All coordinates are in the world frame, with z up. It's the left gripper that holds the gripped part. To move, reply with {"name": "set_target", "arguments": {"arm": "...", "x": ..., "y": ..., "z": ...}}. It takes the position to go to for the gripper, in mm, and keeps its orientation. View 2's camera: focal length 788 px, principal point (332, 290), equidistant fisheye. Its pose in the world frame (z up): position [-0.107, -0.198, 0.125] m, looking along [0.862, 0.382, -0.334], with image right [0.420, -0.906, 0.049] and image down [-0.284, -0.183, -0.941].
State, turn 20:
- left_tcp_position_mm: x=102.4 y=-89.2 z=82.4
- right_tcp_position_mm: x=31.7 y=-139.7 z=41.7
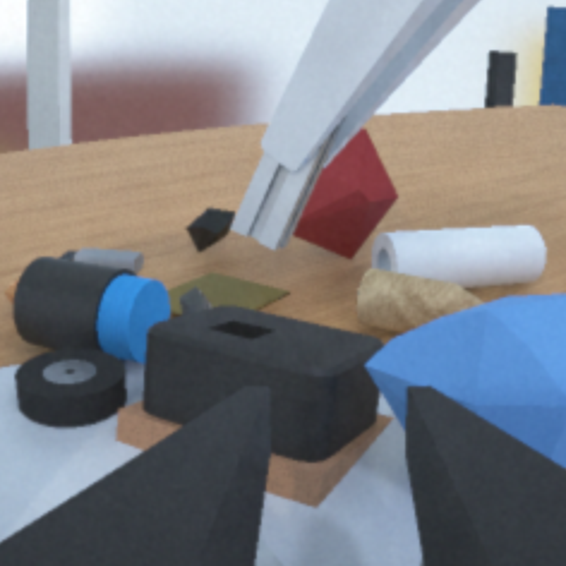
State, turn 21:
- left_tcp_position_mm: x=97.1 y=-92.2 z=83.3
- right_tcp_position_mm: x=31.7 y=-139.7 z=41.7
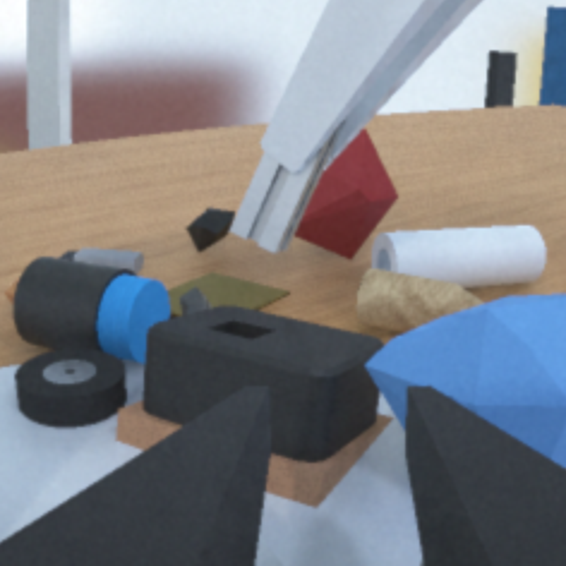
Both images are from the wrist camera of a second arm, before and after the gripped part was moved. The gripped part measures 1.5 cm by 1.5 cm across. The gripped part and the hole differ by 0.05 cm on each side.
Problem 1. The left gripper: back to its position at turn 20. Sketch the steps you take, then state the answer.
Now at x=97.1 y=-92.2 z=83.3
Move by x=5.3 y=3.0 z=-0.9
x: 97.1 + 5.3 = 102.4
y: -92.2 + 3.0 = -89.2
z: 83.3 - 0.9 = 82.4
=> {"name": "set_target", "arguments": {"arm": "left", "x": 102.4, "y": -89.2, "z": 82.4}}
